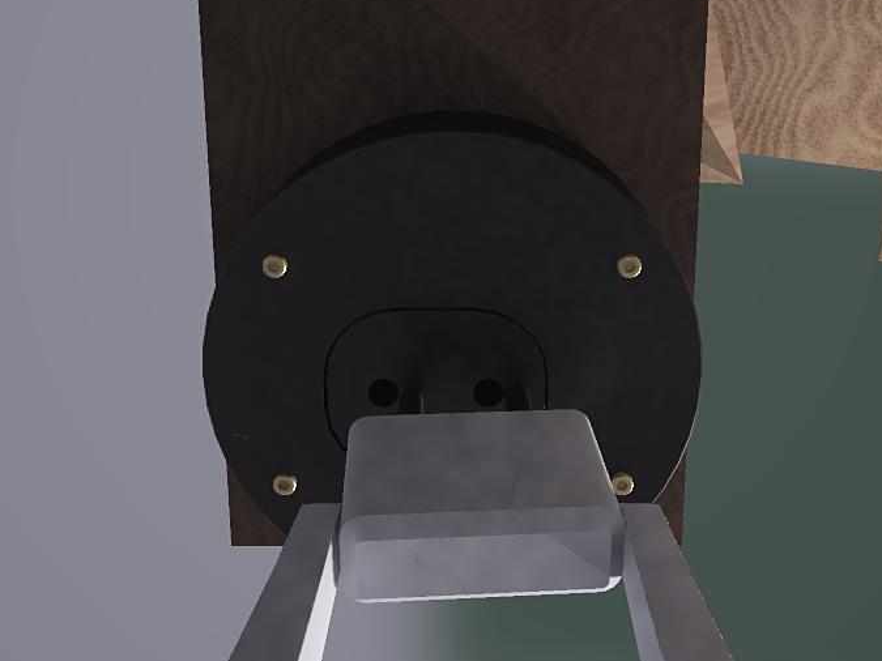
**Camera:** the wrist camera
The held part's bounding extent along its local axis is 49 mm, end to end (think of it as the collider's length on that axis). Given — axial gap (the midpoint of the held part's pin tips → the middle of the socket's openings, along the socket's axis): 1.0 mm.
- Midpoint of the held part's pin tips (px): (463, 396)
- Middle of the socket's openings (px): (435, 392)
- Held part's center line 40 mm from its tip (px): (479, 526)
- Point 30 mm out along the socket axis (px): (427, 474)
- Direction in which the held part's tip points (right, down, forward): [-0.07, -0.28, 0.96]
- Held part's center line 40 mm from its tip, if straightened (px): (459, 514)
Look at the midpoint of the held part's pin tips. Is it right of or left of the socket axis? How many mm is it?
Right, 5.0 mm
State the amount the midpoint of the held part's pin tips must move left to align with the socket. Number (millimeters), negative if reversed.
5.0
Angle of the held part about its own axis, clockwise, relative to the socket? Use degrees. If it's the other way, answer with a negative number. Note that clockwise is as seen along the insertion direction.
0
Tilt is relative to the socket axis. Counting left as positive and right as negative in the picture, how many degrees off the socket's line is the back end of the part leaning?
-4°
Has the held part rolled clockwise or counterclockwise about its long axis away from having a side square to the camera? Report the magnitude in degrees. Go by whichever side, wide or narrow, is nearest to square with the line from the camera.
Clockwise, 6 degrees
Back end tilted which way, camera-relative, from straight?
Away from the camera.
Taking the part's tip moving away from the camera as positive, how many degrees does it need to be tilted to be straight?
3°
